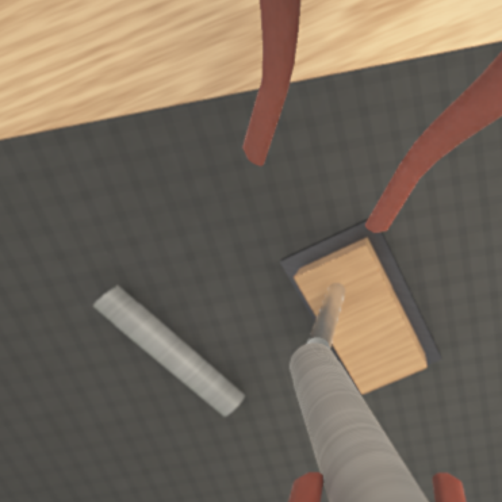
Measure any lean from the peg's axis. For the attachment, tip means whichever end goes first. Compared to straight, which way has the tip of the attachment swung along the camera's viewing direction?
Away from the camera
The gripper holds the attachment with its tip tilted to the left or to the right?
The tip is tilted to the left.
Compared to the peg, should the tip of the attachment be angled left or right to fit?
Right.
